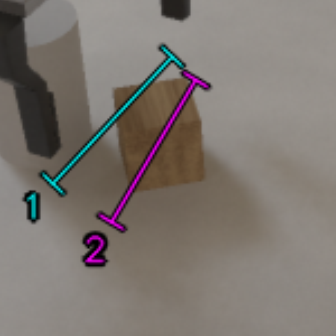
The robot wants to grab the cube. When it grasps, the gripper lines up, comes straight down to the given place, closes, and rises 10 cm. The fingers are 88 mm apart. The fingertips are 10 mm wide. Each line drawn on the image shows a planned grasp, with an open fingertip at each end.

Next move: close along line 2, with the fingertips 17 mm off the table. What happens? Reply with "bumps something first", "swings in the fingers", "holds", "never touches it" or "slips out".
holds
